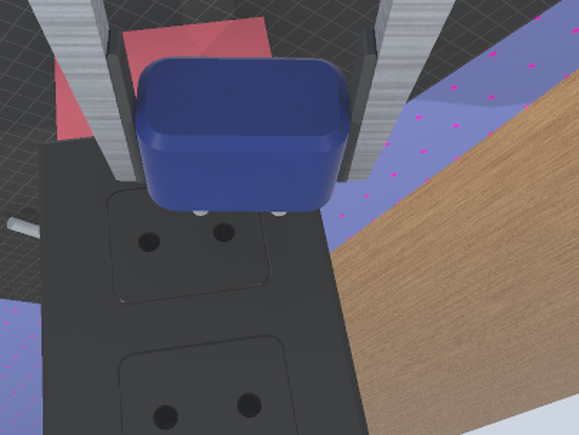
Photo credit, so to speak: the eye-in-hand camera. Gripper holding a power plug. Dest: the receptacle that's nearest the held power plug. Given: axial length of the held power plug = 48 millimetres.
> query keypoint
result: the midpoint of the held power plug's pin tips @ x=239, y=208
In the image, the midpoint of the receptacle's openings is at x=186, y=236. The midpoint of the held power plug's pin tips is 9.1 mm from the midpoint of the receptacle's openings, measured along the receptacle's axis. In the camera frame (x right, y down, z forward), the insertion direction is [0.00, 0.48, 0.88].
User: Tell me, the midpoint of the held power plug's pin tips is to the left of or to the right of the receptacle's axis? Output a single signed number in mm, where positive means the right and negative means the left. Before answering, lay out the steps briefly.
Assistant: Tip at x=239, y=208, receptacle at x=186, y=236
Gap along the axis ≈ 9.1 mm
Pushed straight in, it lands at x=239, y=225
Its miss has a component of 53.8 px to the right
Scale that way ≈ 3.94 px/mm
Offset = 53.8 / 3.94 = 13.7 mm
So: 13.7

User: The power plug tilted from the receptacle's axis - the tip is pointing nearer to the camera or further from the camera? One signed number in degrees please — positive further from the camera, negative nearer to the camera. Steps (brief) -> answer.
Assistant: Tip at x=239, y=208
30 mm back along its center line: x=241, y=145
If it were straight, that would be at x=239, y=142
The difference has a component of 2.4 px nearer to the camera
At about 4.07 px/mm, that's 2.4 / 4.07 = 0.6 mm
Its tail end leans asin(0.6 / 30) = 1° that way, so its tip points further from the camera
So: 1

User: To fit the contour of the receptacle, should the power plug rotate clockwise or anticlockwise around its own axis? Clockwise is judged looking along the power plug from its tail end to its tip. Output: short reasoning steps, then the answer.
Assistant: Across its tip, its midline runs from x=192, y=208 to x=287, y=209
Matched to the receptacle, that would run from x=192, y=214 to x=286, y=203
So it's rolled about 8° clockwise
So: Anticlockwise

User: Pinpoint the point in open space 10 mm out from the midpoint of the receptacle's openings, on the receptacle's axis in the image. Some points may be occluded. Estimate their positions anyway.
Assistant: x=184, y=219

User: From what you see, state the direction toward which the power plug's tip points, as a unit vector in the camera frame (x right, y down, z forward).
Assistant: [-0.01, 0.46, 0.89]

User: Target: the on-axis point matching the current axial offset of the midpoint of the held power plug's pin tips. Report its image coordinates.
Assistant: x=184, y=220
